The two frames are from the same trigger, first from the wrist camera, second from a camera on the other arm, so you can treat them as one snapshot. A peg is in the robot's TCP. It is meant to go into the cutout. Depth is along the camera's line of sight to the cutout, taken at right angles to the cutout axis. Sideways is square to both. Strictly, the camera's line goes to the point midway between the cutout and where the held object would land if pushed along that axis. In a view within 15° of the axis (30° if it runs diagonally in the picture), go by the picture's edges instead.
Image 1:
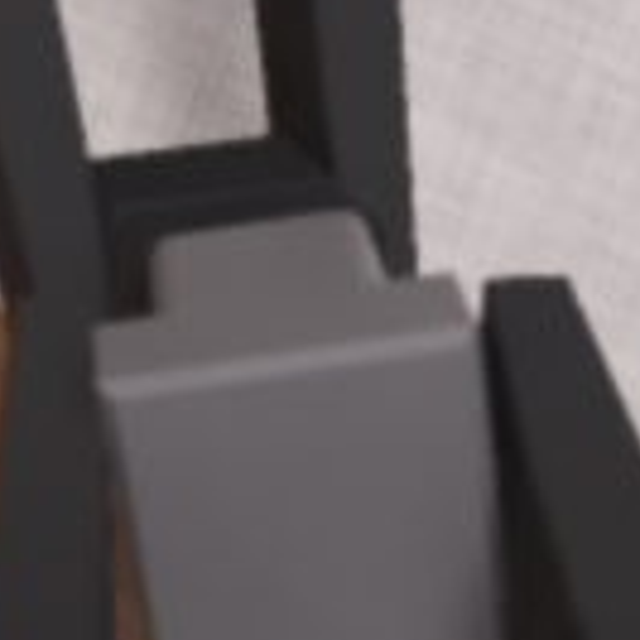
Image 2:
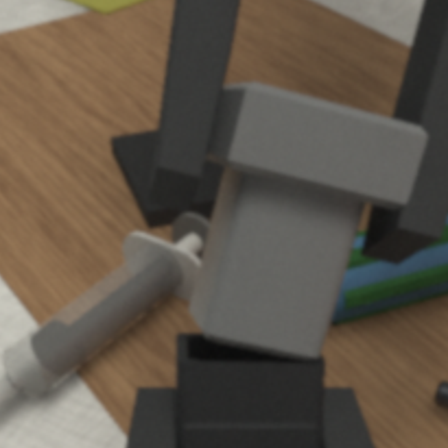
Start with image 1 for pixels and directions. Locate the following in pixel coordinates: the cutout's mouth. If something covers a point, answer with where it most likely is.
(262, 352)
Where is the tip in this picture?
(268, 319)
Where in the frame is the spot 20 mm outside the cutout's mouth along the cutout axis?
(347, 458)
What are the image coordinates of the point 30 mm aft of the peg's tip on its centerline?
(304, 493)
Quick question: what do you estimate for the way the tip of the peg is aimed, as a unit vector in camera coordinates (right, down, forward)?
[0.02, -0.37, 0.93]
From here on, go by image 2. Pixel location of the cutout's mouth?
(246, 346)
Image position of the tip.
(250, 337)
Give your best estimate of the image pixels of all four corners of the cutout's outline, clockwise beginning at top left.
(186, 334), (296, 334), (313, 360), (188, 360)
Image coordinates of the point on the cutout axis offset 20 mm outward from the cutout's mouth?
(248, 216)
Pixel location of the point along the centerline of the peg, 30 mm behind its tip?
(305, 137)
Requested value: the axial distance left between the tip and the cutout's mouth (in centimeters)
0.23 cm
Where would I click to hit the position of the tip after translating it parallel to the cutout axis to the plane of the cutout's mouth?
(249, 352)
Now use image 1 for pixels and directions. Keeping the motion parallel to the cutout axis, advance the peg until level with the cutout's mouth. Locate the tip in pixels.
(259, 308)
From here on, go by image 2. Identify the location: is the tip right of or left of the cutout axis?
right
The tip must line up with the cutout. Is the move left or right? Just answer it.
left
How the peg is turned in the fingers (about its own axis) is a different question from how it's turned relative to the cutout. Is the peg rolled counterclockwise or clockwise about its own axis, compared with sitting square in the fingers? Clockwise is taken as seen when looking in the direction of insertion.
counterclockwise
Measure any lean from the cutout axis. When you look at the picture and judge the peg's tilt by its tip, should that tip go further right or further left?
The tip should go further right.
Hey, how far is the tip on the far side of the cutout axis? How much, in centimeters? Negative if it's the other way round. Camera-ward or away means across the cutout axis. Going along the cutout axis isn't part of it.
-0.40
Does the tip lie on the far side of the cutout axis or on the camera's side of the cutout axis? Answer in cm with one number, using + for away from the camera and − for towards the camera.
-0.40
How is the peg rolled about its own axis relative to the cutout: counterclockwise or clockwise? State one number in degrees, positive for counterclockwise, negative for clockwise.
7
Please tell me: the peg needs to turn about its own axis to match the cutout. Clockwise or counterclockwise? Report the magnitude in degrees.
clockwise, 7 degrees
